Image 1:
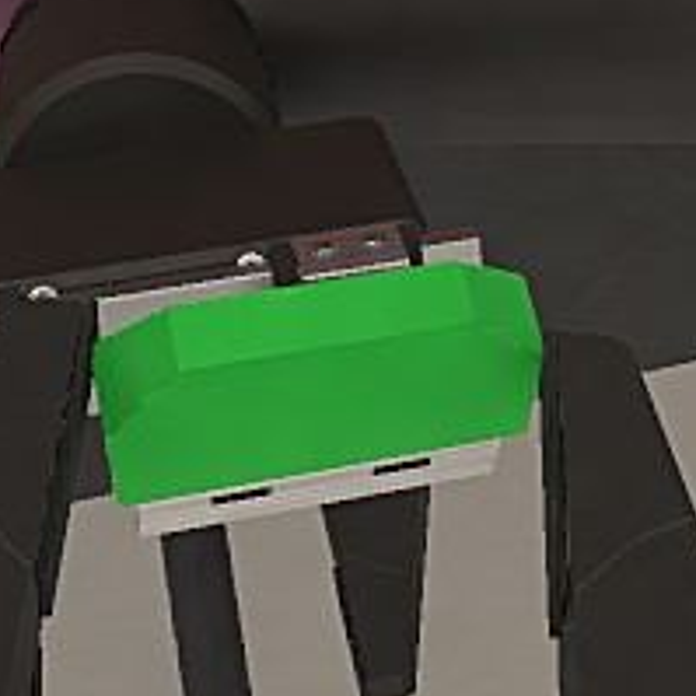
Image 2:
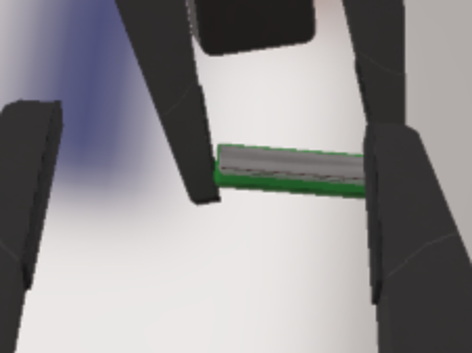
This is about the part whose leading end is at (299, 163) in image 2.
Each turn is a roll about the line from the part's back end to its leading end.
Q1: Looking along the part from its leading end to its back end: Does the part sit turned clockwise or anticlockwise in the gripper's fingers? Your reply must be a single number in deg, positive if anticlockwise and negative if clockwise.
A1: -15
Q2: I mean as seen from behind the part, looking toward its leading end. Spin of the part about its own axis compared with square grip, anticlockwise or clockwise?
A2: Anticlockwise
